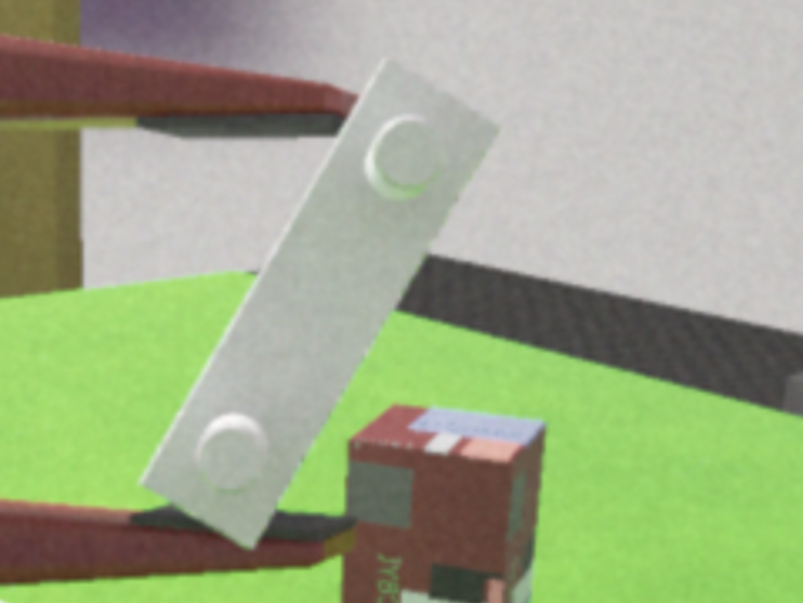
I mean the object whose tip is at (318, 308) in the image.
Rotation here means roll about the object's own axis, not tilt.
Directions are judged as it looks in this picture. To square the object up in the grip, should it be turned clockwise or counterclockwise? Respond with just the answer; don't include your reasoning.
counterclockwise

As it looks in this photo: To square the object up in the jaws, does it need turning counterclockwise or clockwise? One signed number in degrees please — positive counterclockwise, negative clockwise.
29
